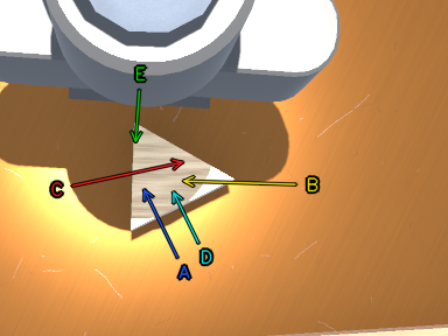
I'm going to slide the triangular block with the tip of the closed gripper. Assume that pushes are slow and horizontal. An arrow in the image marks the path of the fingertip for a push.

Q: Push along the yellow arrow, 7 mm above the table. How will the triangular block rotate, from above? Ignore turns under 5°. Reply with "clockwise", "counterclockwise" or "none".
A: none
